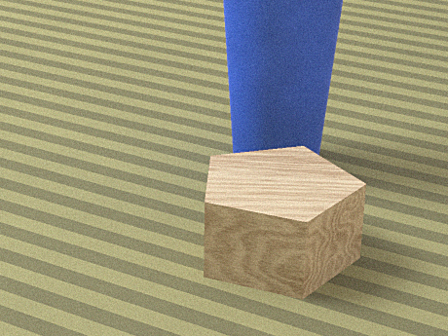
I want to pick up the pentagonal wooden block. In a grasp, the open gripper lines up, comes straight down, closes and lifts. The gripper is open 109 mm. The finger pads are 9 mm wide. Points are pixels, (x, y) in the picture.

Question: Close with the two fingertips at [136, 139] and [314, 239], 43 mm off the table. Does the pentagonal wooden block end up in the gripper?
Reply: No
